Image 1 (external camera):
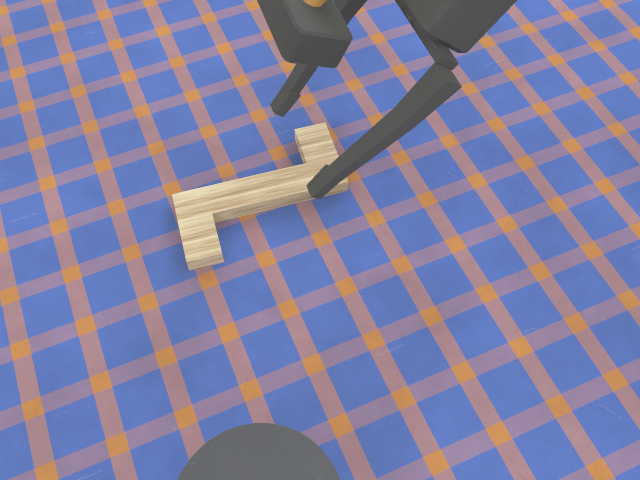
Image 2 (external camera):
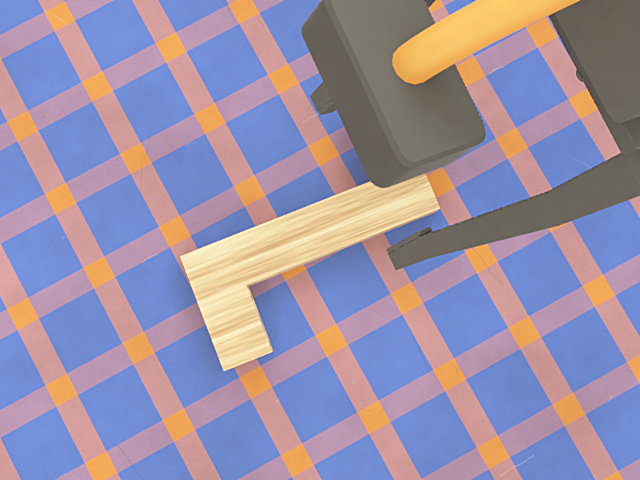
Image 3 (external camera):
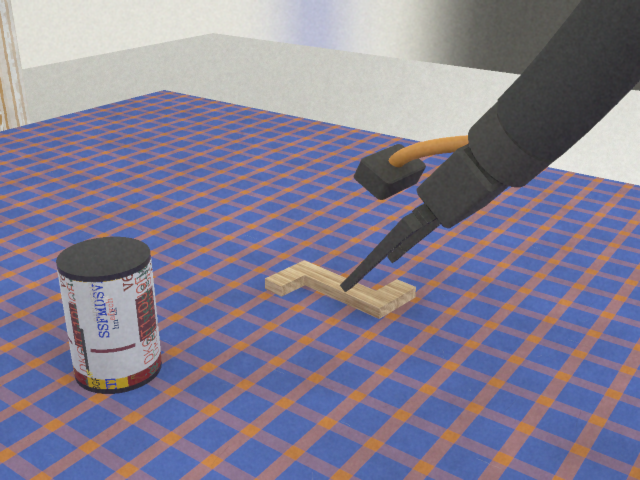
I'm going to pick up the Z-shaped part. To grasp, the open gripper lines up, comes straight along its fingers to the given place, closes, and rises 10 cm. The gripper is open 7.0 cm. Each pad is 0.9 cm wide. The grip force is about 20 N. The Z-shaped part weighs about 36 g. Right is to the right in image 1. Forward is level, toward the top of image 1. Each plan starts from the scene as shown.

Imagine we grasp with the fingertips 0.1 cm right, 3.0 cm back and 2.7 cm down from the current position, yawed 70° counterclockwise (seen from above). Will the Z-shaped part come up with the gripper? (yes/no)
no

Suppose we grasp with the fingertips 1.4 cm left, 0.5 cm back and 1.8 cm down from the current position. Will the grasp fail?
No

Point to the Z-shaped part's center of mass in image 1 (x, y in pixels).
[261, 192]

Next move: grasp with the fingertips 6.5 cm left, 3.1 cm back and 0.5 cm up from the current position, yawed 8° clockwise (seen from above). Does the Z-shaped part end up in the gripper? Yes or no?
No

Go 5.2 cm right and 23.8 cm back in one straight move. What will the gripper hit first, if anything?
Nothing

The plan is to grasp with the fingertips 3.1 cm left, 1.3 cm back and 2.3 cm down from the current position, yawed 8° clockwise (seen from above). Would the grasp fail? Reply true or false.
false
